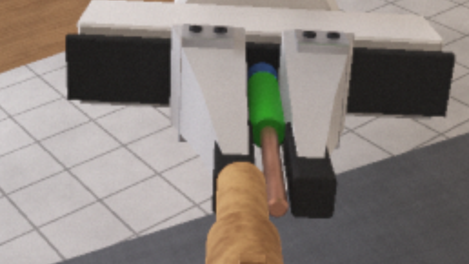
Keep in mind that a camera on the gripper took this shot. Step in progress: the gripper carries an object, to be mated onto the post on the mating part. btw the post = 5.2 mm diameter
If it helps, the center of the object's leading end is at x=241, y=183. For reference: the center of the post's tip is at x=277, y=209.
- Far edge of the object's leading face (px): x=243, y=204
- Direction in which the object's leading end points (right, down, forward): [-0.02, -0.41, 0.91]
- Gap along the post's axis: 29.6 mm
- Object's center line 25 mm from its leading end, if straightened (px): x=243, y=249
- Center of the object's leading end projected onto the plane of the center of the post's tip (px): x=239, y=125
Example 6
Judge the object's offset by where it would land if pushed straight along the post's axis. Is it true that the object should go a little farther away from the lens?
Yes
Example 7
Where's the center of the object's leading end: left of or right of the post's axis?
Left
